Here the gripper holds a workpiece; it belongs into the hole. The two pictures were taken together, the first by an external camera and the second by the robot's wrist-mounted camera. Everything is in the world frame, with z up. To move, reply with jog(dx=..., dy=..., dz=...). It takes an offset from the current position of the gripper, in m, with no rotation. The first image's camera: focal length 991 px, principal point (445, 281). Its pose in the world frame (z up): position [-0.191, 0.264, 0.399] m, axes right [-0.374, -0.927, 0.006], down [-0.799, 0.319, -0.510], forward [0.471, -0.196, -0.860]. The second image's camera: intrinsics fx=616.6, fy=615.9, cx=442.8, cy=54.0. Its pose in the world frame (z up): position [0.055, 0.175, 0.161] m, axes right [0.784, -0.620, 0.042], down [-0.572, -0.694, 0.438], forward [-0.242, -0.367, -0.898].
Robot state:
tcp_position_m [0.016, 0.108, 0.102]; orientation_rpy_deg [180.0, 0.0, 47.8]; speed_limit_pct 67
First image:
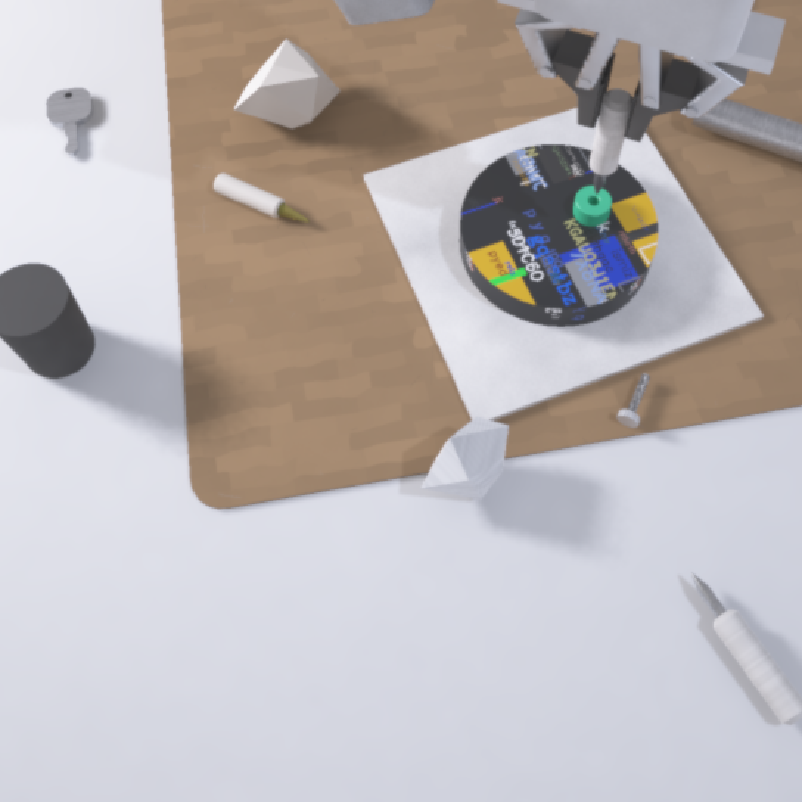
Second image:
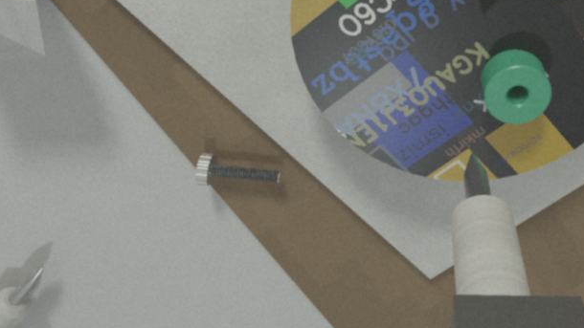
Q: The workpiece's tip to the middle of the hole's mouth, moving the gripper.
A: jog(dx=0.011, dy=-0.008, dz=-0.023)

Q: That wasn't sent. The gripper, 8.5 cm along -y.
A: jog(dx=0.000, dy=-0.085, dz=0.000)
